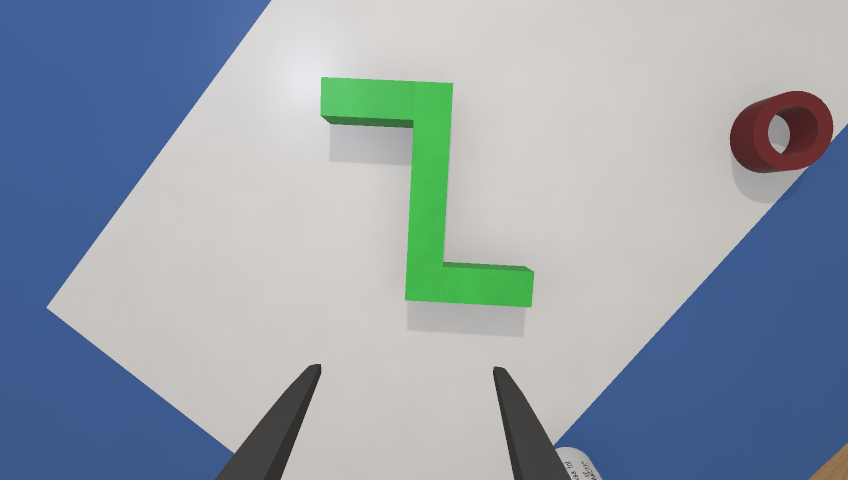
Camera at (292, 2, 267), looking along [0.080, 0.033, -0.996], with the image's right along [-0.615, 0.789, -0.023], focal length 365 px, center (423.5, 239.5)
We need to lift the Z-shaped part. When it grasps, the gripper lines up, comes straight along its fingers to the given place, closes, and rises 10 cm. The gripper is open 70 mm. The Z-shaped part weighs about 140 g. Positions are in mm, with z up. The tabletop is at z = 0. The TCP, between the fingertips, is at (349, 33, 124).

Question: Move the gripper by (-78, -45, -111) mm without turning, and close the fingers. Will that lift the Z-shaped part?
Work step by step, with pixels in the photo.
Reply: Open fingertips: (384, 173) and (486, 173)
Their height above the table: 13 mm
Way in: clear.
The fingers overlap it by 12 mm from their tips.
Width at the pads: 24 mm
Once gripped, the pads press on it head-on.
Weight: about 140 g
Center of mass: (428, 195)
The pads can hold that.
Answer: Yes

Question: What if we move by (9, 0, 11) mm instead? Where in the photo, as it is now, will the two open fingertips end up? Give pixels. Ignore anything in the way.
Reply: (298, 398) and (482, 401)

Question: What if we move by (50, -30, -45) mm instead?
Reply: (247, 367) and (376, 369)

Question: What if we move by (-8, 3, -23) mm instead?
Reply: (352, 337) and (501, 339)

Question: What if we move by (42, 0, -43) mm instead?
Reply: (299, 392) and (430, 394)

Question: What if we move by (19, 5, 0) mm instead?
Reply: (302, 409) and (472, 412)

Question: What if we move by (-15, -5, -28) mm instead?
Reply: (348, 313) and (495, 315)

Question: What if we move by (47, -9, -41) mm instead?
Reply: (278, 390) and (410, 392)
